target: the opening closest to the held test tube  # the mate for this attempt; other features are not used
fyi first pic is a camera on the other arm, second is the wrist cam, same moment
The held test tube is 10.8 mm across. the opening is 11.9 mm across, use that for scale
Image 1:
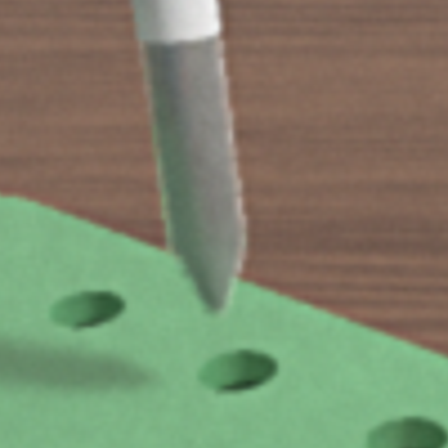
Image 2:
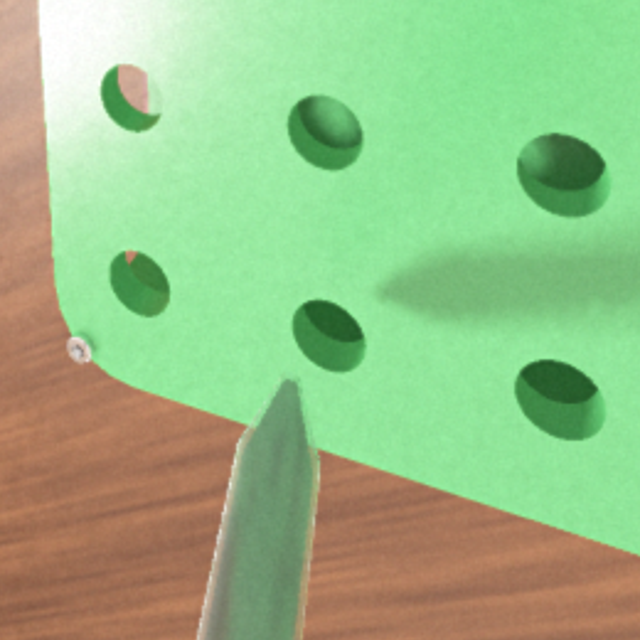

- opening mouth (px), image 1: (237, 370)
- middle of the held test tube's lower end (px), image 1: (217, 314)
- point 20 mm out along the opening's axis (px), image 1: (218, 251)
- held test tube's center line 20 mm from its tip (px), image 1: (198, 177)
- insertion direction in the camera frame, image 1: [0.03, 0.84, 0.55]
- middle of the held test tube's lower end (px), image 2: (291, 379)
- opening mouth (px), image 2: (328, 336)
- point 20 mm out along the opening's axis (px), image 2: (288, 465)
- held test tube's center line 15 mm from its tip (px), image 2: (270, 510)
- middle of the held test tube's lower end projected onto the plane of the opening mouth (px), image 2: (314, 309)
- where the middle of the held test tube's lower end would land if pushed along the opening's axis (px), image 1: (229, 386)

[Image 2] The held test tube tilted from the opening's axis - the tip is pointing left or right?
left

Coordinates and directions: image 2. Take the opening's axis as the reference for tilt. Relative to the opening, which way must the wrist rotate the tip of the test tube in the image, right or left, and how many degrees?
Right, 10 degrees

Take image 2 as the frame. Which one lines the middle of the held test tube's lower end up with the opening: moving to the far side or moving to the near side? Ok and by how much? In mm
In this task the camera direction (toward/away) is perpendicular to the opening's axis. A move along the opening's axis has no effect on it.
3.1 mm to the far side

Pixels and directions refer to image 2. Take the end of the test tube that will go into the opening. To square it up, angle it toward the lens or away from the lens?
Away from the lens

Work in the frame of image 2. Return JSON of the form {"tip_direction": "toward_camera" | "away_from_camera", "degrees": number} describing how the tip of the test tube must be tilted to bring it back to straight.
{"tip_direction": "away_from_camera", "degrees": 6}

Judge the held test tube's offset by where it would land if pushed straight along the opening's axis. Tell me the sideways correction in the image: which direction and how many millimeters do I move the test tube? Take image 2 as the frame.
Right, 3.1 mm
